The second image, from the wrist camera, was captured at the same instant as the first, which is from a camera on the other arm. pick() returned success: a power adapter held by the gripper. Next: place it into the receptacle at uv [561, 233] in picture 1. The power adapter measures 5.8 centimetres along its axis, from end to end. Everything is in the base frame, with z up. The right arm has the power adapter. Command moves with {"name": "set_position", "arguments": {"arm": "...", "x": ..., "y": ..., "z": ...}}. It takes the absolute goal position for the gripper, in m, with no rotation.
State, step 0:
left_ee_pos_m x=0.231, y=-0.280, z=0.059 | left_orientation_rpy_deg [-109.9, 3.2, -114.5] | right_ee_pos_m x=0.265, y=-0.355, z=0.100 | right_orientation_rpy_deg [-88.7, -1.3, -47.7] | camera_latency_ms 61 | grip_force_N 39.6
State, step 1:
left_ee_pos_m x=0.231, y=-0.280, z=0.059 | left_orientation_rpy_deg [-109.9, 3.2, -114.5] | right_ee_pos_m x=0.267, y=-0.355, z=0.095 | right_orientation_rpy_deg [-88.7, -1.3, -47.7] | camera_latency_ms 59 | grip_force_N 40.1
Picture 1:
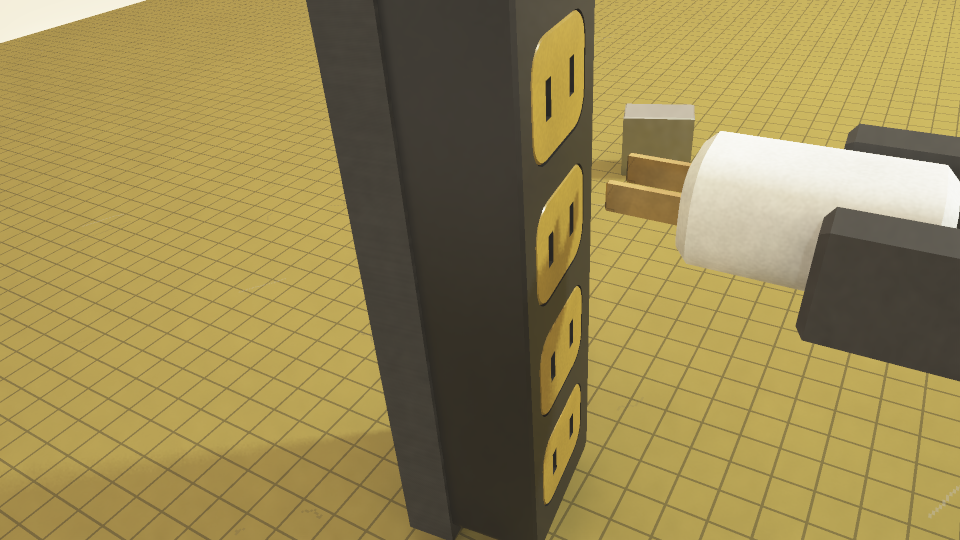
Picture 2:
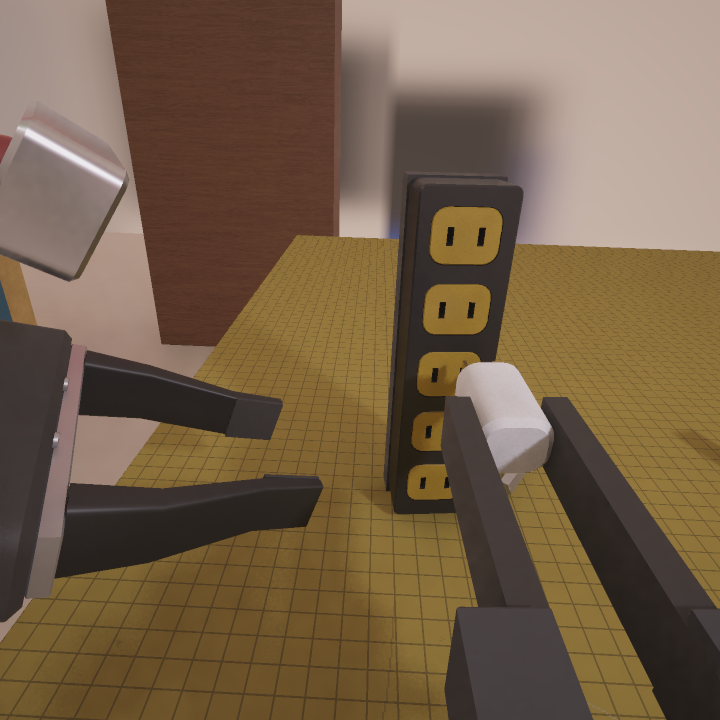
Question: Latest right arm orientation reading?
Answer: [-88.7, -1.3, -47.7]
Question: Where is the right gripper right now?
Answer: x=0.267, y=-0.355, z=0.095
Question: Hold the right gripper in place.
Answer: {"name": "set_position", "arguments": {"arm": "right", "x": 0.267, "y": -0.355, "z": 0.095}}
